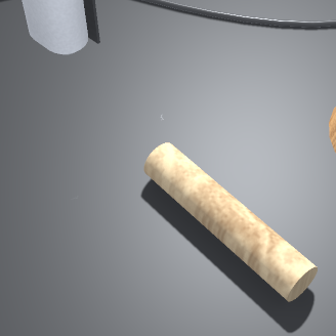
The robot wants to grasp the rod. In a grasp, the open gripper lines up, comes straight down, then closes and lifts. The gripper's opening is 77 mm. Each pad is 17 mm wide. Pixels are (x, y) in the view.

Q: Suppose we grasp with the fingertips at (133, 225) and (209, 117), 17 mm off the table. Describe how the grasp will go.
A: It slips out of the fingers as they lift.
